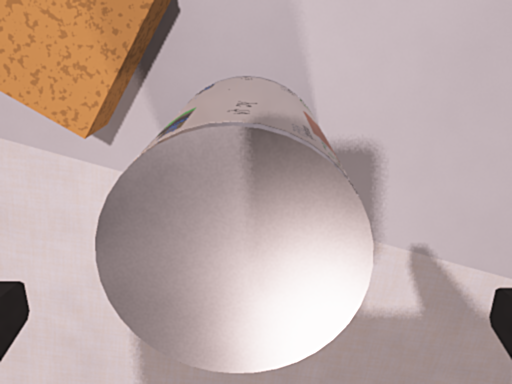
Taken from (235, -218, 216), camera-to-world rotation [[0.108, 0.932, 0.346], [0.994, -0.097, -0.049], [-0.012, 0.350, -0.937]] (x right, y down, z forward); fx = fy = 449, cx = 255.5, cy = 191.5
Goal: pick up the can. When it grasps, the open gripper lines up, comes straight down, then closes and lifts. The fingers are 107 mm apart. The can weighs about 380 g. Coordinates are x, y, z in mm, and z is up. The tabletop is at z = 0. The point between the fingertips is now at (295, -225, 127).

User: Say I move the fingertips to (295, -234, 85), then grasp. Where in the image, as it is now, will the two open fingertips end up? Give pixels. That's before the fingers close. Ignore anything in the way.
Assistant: (65, 224) and (400, 228)

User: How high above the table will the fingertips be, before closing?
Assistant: 85 mm

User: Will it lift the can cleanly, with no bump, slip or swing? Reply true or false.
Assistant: true

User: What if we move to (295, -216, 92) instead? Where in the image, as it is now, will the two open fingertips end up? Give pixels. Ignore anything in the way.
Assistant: (113, 228) and (467, 233)
